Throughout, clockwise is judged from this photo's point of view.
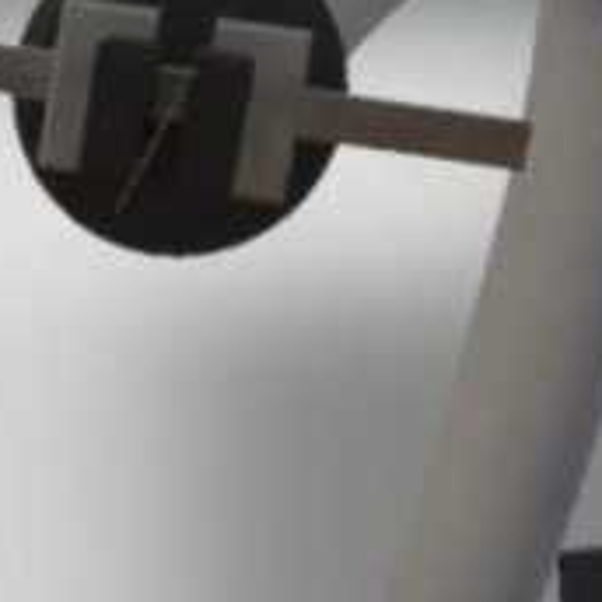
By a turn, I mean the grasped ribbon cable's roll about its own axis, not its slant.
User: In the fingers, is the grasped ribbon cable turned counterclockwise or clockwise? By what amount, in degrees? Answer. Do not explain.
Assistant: Clockwise, 19 degrees

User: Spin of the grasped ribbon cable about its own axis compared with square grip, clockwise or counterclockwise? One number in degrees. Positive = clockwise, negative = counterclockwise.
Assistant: 19
